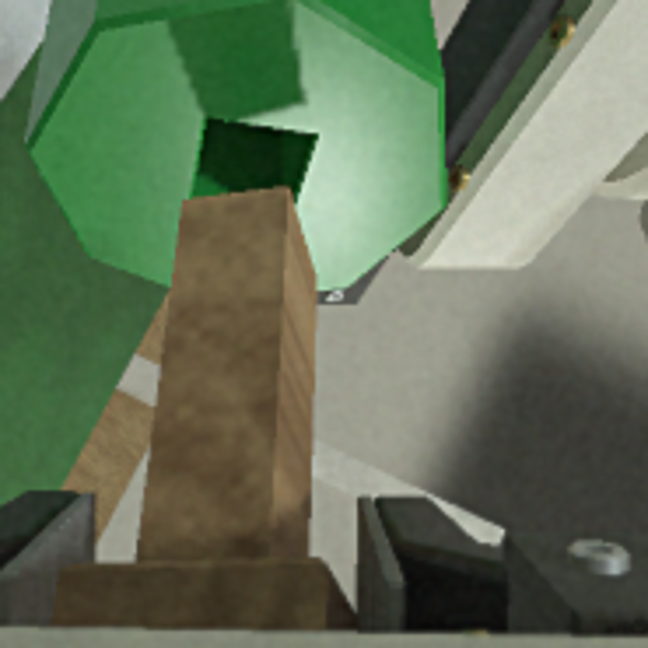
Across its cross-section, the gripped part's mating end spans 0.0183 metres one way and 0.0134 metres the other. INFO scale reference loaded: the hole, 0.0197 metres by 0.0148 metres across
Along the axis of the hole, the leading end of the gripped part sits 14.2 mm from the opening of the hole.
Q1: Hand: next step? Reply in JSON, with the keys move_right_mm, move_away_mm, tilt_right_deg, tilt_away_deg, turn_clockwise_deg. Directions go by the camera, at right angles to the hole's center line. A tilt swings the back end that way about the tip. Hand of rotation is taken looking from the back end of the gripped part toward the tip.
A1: {"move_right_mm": -0.8, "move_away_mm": 4.6, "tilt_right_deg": 4, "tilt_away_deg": -1, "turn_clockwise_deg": 25}
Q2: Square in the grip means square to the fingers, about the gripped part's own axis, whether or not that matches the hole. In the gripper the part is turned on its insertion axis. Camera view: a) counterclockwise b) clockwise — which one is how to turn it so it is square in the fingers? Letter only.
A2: b
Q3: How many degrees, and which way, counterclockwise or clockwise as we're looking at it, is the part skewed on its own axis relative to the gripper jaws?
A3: 13 degrees counterclockwise
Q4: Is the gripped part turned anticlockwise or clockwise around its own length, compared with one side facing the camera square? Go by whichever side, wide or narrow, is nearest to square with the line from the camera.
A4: anticlockwise
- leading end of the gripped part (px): (254, 235)
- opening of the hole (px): (248, 180)
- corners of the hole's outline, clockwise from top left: (206, 119), (315, 136), (284, 232), (188, 220)
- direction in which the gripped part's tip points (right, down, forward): [0.04, -0.88, 0.48]
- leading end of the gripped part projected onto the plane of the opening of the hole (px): (253, 156)
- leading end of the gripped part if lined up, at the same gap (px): (248, 258)
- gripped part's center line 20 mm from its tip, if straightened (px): (254, 366)
